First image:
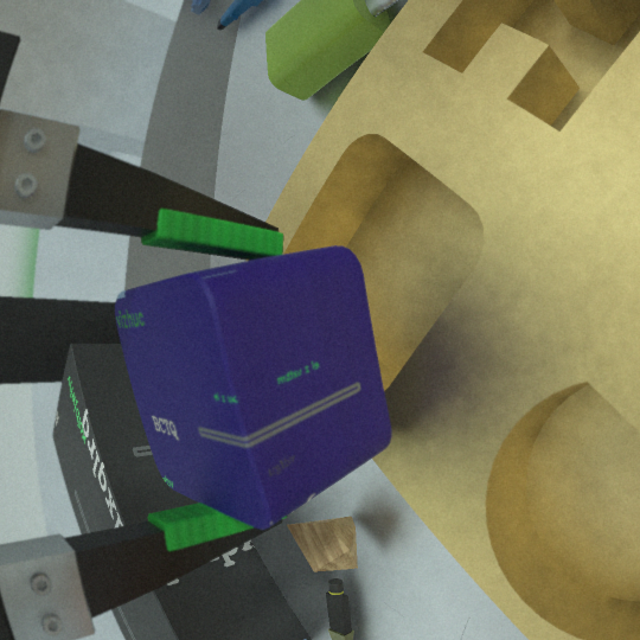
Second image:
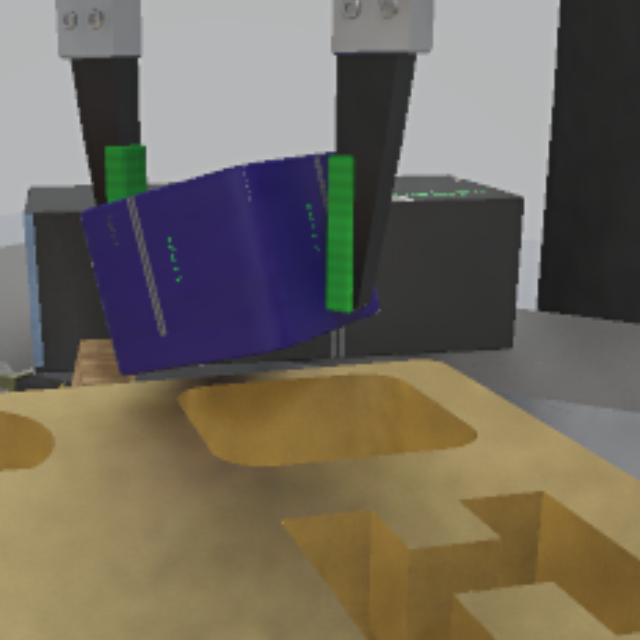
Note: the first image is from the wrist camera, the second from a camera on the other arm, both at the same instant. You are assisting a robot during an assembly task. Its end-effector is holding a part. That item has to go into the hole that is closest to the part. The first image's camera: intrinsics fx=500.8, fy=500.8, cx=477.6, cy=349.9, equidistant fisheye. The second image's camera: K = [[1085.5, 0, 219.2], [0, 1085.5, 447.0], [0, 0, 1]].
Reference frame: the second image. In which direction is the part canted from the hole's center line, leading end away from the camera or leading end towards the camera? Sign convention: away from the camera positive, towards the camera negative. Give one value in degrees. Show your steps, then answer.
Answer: If it were straight, the part would be seen about 76° from end-on
It's seen about 85° from end-on
Its back end leans 85 - 76 = 9° away from the camera, so its leading end points towards the camera
So: -9

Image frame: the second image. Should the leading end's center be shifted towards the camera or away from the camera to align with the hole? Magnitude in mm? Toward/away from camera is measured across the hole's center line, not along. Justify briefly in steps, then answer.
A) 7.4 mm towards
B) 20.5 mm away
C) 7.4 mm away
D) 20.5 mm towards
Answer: The second image: leading end at (251, 343), hole at (319, 414)
The first image: leading end at (305, 352), hole at (362, 259)
Let g be the gap along the axis, d the offset away from the second image's camera, and s the offset to the right in the second image
s ≈ -15.4 mm
In the second image it looks 16.4 mm out along the axis: 0.95 g + 0.31 d + 0.01 s = 16.4
In the first image it looks 25.6 mm across the axis (down is positive): 0.73 d - 0.69 s = 25.6
Solving: g = 10.7 mm, d = 20.5 mm
So: D

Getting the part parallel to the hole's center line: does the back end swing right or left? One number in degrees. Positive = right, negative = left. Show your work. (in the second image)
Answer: Leading end at (251, 343)
30 mm back along its center line: (222, 216)
If it were straight, that would be at (251, 214)
The difference has a component of 29.5 px left
At about 4.38 px/mm, that's 29.5 / 4.38 = 6.7 mm
Its back end leans asin(6.7 / 30) = 13° that way, so its leading end points right
So: 13
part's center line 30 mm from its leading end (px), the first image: (206, 390)
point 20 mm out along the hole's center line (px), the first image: (305, 247)
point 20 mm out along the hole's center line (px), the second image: (320, 325)
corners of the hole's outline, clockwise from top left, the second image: (168, 389), (391, 370), (496, 444), (224, 471)
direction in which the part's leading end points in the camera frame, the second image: [0.23, 0.96, 0.18]
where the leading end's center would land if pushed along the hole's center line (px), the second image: (251, 387)
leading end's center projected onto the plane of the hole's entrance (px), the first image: (335, 352)

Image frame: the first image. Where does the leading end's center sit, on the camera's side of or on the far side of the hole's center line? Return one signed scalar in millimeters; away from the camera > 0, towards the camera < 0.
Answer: 6.5

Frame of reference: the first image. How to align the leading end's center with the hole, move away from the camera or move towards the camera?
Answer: towards
